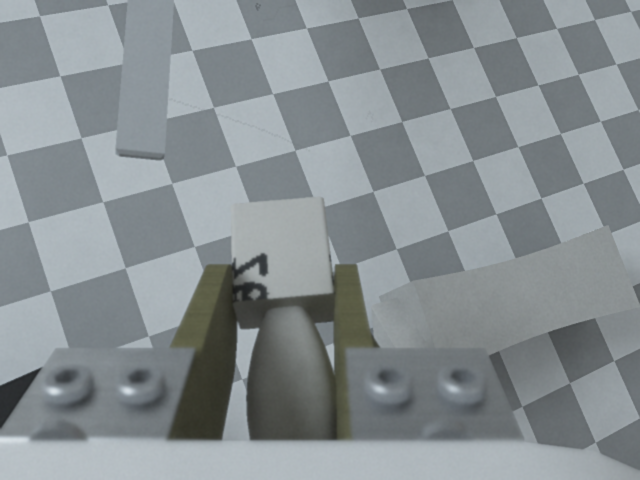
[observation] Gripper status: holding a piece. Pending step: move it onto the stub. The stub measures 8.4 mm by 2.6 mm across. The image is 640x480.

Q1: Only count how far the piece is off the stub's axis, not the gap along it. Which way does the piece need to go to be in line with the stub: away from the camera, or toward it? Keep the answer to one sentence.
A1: It needs to go toward the camera.
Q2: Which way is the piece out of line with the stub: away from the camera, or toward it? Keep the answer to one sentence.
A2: It is out of line away from the camera.
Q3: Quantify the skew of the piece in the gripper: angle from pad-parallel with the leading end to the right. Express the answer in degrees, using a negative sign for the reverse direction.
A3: -5
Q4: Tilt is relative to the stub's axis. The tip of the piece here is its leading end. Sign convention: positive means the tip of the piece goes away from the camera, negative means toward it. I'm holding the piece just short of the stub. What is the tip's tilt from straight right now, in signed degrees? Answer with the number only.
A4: 18
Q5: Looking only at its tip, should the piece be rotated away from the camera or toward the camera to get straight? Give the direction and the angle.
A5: Toward the camera, 18°
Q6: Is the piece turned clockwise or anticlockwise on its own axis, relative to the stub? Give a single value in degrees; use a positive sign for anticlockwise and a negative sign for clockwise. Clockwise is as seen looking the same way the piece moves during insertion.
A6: 17
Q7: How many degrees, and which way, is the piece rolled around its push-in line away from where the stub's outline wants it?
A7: 17° counterclockwise.
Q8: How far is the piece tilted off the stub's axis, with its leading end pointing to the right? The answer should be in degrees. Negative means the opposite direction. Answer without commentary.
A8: -2
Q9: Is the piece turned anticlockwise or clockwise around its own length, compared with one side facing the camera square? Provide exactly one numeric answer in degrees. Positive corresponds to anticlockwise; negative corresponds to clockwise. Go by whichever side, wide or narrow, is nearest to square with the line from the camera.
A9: 1
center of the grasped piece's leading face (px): [279, 216]
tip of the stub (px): [139, 157]
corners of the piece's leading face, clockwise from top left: [229, 203], [323, 195], [324, 228], [237, 236]
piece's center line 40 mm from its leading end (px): [294, 433]
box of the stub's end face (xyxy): [119, 153, 160, 160]
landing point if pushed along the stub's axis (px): [279, 172]
